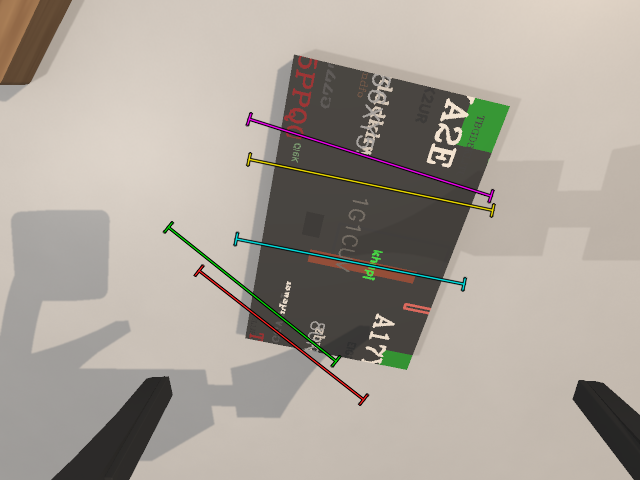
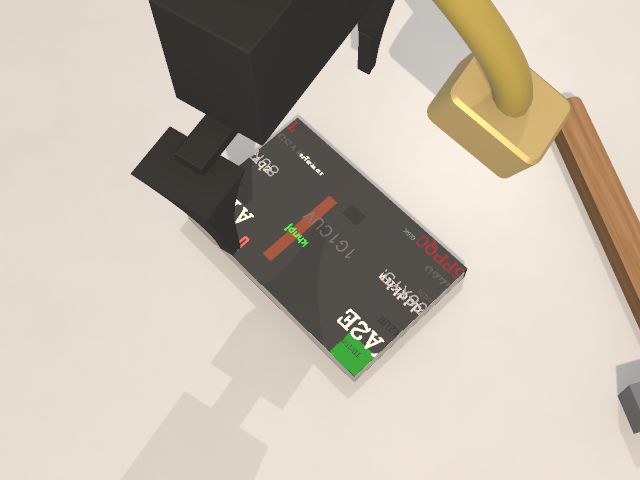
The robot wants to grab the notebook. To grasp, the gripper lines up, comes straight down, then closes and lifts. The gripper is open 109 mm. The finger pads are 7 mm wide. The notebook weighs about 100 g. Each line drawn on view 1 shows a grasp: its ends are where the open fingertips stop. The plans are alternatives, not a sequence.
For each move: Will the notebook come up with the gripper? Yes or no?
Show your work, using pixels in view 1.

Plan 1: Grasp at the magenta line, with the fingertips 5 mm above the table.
Open fingertips: (249, 119) and (491, 196)
Way in: clear.
The fingers overlap it by 7 mm from their tips.
Width at the pads: 85 mm
Once gripped, the pads press on it about 5° from head-on.
Weight: about 100 g
Center of mass: (358, 233), 34 mm horizontally from the middle of where it's gripped
The pads can hold that.
Answer: Yes

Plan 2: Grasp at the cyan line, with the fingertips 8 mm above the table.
Open fingertips: (236, 239) and (464, 284)
Way in: clear.
The fingers overlap it by 4 mm from their tips.
Width at the pads: 84 mm
Once gripped, the pads press on it head-on.
Weight: about 100 g
Center of mass: (358, 233), 14 mm horizontally from the middle of where it's gripped
The pads can hold that.
Answer: Yes

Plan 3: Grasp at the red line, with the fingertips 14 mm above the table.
Open fingertips: (199, 270) and (363, 399)
Way in: clear.
Between the pads: nothing. They close 2 mm short of it.
Answer: No
